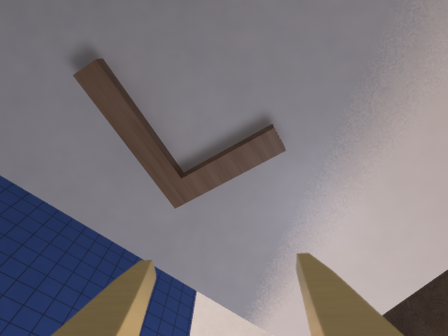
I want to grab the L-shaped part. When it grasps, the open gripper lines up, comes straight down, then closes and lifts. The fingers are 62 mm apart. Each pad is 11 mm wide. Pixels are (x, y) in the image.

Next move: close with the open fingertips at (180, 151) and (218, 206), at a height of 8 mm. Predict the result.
It's held firmly, and lifts cleanly.
